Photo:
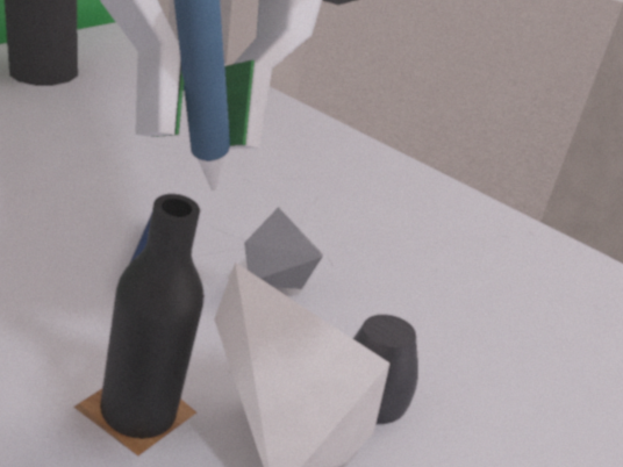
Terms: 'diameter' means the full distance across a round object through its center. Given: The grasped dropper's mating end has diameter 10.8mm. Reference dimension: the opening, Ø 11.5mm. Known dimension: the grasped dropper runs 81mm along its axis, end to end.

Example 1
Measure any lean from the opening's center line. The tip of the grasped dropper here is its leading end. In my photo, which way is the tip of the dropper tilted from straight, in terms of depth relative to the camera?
Away from the camera
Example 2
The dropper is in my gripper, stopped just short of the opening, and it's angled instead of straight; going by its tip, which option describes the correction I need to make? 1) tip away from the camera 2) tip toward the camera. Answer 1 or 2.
2
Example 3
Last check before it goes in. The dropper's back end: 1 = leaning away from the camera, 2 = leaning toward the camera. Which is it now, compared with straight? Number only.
2
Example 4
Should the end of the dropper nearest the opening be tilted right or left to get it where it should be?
left
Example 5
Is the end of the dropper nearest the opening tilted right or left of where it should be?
right
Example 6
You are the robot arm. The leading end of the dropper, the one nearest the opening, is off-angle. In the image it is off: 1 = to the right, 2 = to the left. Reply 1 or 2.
1
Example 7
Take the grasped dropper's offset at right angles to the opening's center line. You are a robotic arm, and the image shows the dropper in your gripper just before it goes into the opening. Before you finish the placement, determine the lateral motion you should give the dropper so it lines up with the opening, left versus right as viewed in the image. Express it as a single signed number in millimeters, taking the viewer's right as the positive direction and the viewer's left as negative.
-11.9 mm
